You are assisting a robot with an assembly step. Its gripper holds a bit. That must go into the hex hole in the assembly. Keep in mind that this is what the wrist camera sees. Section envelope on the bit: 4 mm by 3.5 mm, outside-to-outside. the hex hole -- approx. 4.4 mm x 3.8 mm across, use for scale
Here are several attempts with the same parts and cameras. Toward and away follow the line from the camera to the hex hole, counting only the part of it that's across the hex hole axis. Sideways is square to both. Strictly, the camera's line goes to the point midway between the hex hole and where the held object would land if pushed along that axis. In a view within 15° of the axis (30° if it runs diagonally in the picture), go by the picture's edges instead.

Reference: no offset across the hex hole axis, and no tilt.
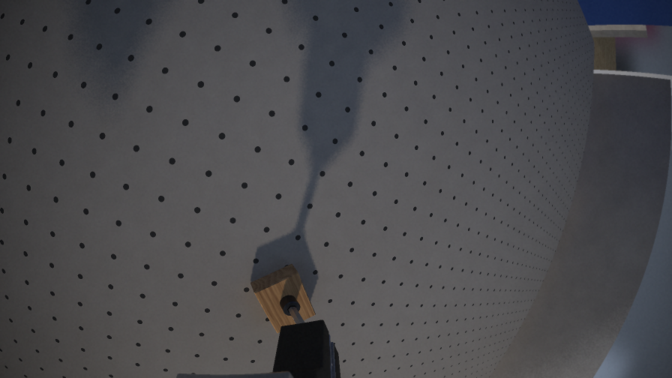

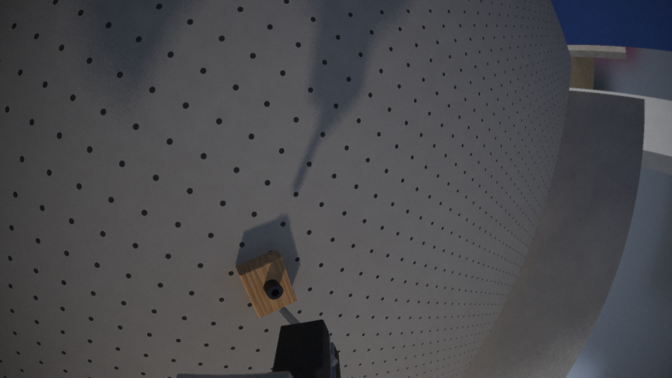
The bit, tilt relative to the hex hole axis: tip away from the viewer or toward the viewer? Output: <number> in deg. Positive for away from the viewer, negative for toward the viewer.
-3

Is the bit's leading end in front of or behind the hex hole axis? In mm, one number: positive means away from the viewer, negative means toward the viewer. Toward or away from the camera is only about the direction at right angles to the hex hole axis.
2.7

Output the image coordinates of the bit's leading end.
(282, 310)

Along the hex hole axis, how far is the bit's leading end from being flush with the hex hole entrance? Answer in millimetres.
9.7 mm

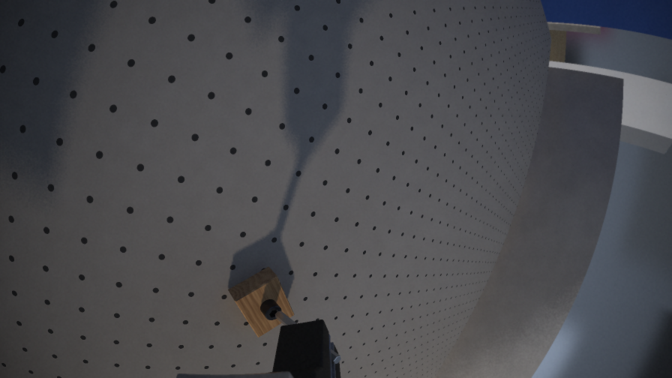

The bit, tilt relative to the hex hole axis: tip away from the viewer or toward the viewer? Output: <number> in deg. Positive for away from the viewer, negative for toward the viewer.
3

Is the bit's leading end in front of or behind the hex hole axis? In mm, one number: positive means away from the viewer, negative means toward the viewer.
0.6

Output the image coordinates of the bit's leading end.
(278, 314)

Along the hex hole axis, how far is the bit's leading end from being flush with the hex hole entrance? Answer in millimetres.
1.2 mm

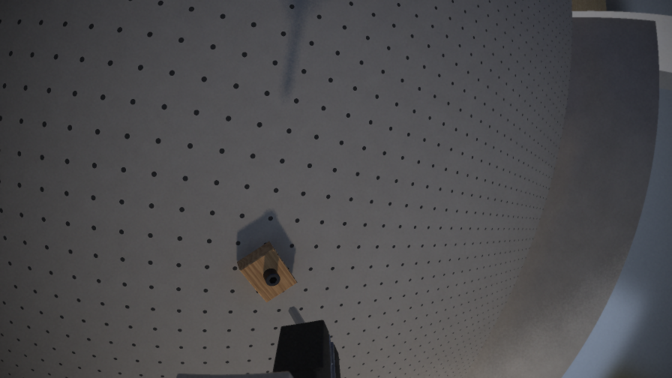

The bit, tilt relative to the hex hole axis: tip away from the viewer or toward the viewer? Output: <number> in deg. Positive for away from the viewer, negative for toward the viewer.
3

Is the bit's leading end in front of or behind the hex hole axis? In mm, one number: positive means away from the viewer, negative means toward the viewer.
-1.9

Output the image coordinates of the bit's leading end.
(292, 309)

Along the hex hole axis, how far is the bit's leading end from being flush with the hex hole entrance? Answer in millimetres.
28.1 mm
